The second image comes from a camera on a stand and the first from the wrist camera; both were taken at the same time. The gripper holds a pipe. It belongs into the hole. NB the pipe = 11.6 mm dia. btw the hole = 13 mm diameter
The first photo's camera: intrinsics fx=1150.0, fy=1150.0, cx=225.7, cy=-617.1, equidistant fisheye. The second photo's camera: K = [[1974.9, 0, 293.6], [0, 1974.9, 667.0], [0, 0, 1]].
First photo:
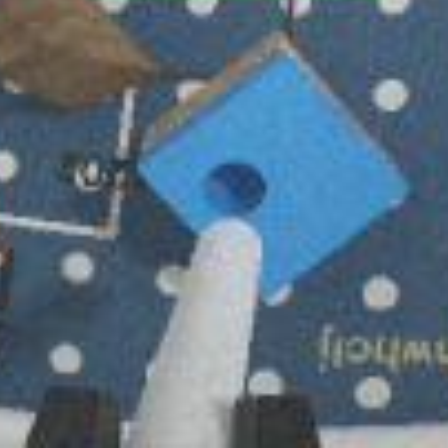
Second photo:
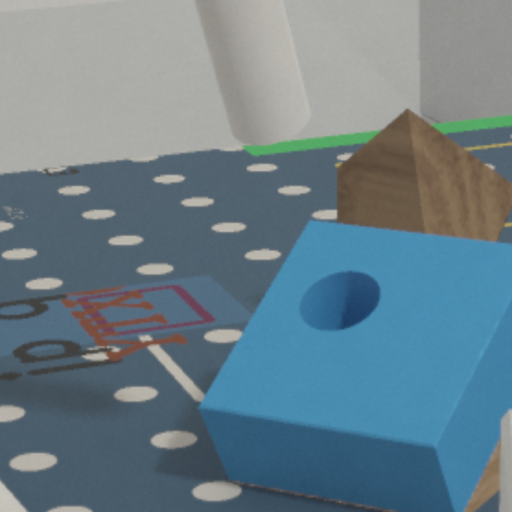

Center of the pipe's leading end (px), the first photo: [229, 247]
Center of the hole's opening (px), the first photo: [234, 189]
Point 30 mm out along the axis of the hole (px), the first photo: [234, 233]
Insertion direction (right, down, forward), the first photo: [0.01, 0.39, 0.92]
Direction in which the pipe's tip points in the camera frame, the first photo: [0.06, 0.45, 0.89]
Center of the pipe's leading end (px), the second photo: [270, 120]
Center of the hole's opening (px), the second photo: [340, 300]
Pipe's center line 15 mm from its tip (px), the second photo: [245, 27]
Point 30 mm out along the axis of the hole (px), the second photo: [289, 150]
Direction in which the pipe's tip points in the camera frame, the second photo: [0.22, 0.64, 0.74]
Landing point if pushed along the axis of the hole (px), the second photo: [331, 301]
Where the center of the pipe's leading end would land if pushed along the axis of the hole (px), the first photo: [230, 194]

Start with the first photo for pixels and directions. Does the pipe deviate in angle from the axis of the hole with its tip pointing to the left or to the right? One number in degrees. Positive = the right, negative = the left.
3.0

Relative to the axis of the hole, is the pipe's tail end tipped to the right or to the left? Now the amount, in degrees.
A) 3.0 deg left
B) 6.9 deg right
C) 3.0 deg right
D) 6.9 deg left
A

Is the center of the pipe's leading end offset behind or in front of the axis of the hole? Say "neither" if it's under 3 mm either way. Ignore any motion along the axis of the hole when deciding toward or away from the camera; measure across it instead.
neither

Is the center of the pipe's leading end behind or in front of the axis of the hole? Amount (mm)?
Behind, 1 mm

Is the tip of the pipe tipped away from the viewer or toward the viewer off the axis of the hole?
Away
